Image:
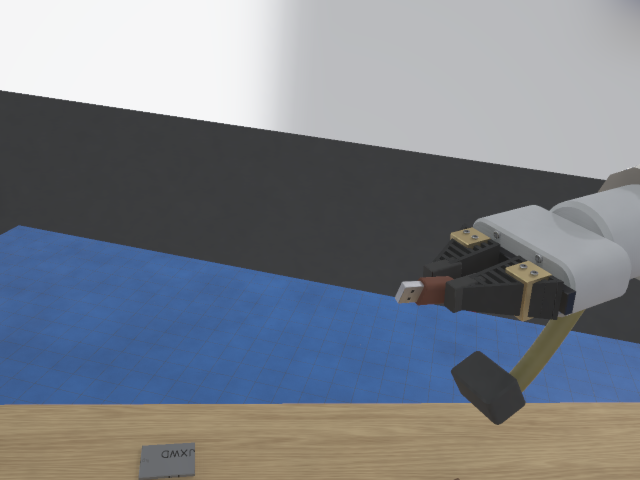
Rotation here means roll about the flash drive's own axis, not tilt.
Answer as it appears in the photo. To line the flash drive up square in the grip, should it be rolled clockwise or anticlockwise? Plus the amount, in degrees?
15° anticlockwise
